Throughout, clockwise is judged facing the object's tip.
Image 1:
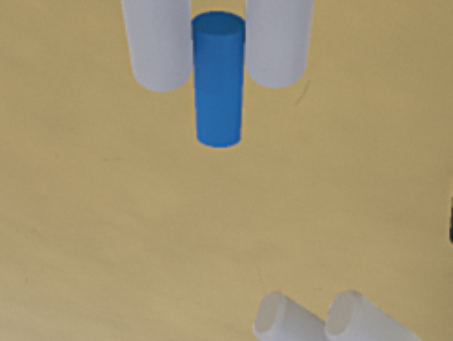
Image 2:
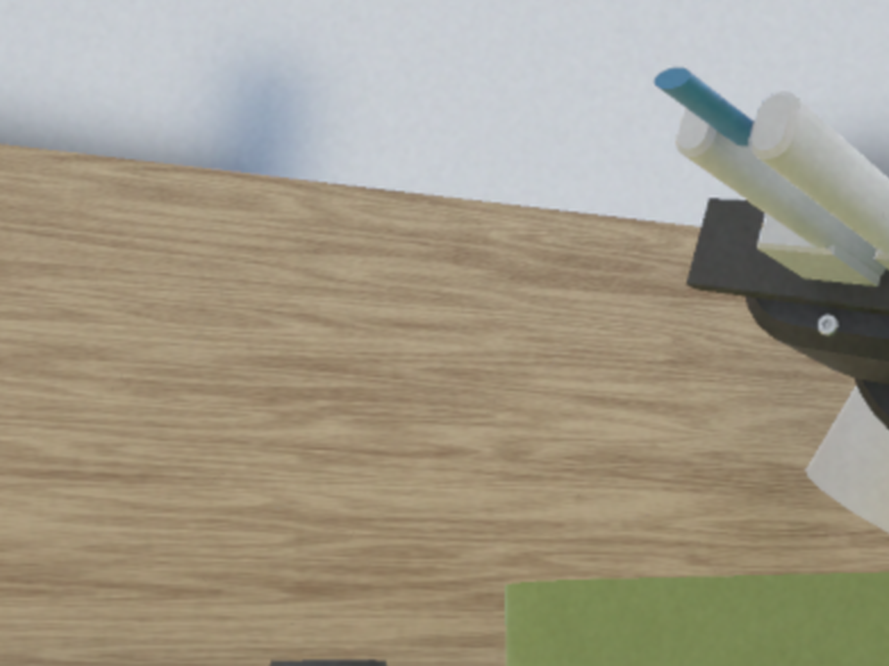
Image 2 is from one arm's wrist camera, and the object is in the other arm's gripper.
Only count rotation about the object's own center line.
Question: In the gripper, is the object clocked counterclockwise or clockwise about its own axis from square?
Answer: Counterclockwise
